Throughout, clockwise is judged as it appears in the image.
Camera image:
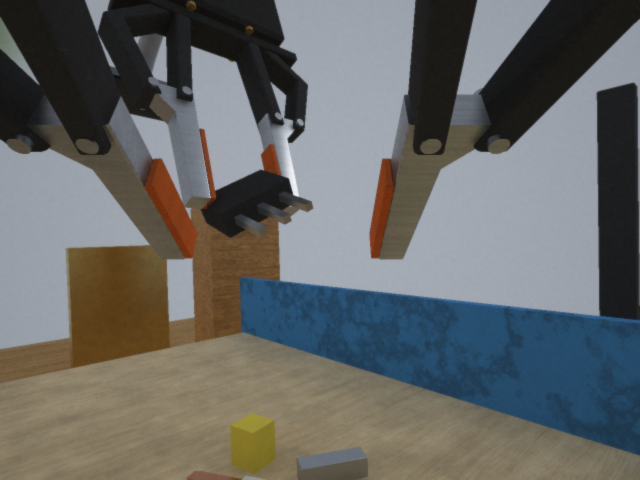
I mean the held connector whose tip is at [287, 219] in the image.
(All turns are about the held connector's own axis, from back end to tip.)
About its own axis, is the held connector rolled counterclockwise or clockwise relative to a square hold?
counterclockwise

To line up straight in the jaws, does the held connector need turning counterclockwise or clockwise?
clockwise
